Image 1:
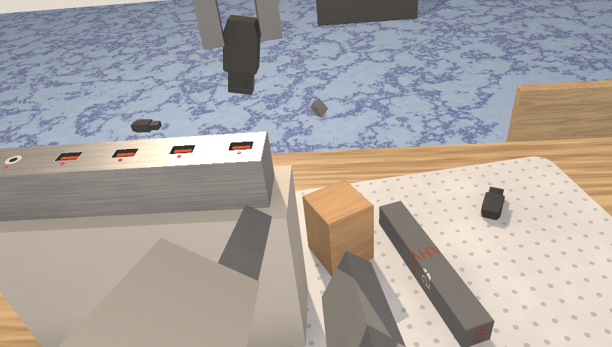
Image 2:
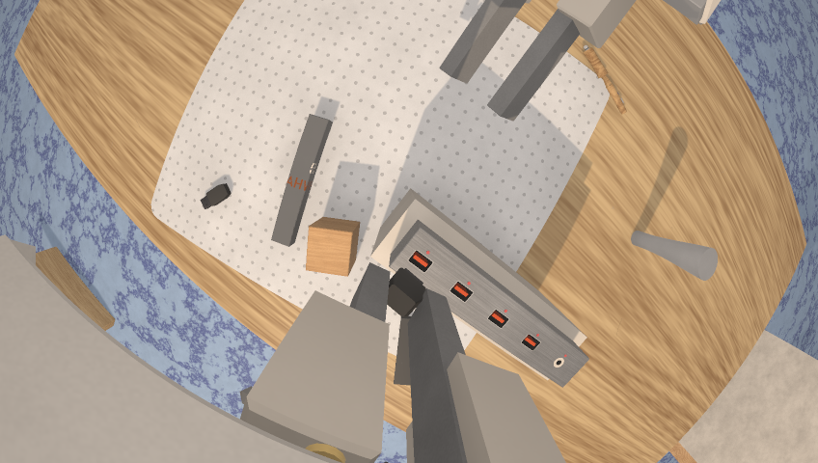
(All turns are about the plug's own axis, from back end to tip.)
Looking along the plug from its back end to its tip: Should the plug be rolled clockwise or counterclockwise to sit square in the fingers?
counterclockwise
